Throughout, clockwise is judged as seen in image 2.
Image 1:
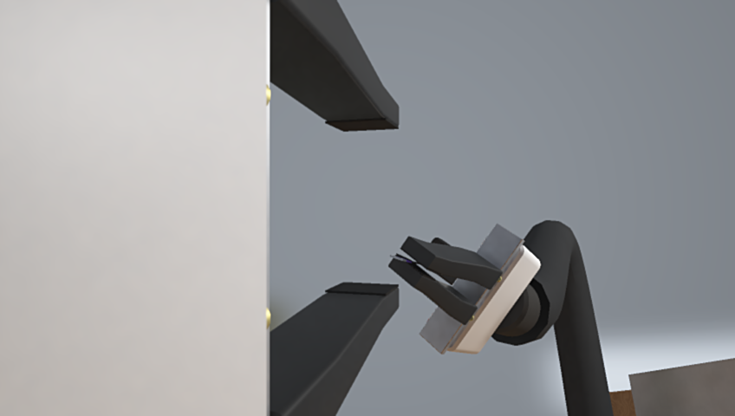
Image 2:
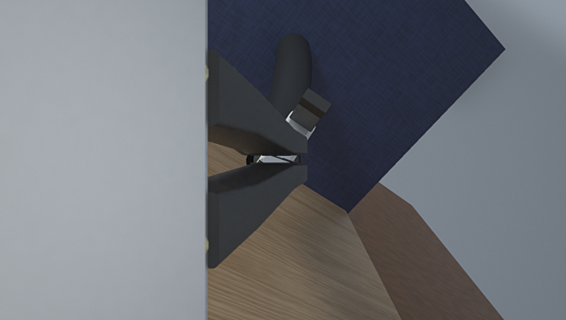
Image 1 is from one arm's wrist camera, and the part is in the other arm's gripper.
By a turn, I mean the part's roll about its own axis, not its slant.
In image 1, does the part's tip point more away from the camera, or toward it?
toward
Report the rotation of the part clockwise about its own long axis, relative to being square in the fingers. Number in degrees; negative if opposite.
18
